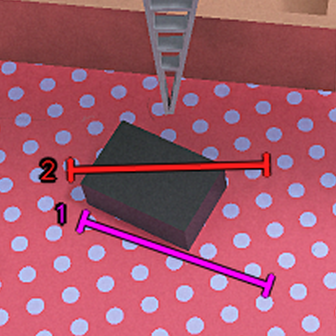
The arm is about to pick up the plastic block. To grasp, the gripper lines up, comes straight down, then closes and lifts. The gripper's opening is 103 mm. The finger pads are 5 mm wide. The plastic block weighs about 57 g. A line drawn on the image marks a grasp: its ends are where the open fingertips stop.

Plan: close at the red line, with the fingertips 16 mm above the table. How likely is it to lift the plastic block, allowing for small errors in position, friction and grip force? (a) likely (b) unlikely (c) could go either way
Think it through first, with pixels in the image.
Open fingertips: (70, 170) and (266, 164)
Way in: clear.
The fingers overlap it by 8 mm from their tips.
They meet a corner or a slope.
That's too steep for friction to hold.
Answer: b
